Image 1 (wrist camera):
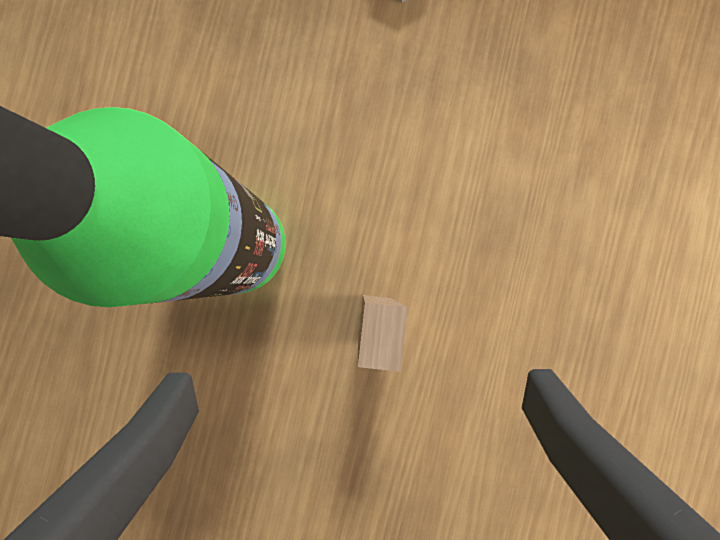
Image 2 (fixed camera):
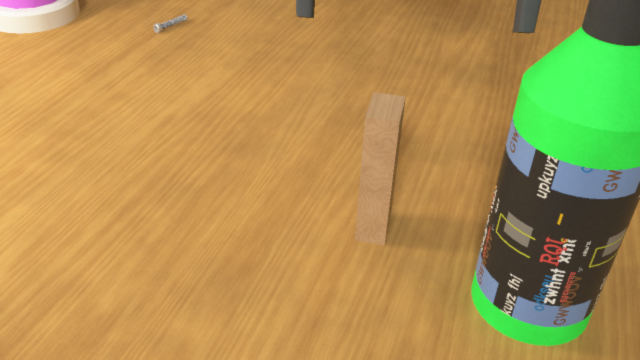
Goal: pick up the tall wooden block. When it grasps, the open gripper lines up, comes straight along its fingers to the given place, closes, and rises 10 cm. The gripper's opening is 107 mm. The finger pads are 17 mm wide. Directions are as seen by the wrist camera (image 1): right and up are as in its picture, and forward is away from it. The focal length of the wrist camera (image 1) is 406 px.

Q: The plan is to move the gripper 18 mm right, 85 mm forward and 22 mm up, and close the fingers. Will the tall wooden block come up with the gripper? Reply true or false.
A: true

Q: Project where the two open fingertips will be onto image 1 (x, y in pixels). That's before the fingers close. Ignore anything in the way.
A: (293, 304) and (494, 302)
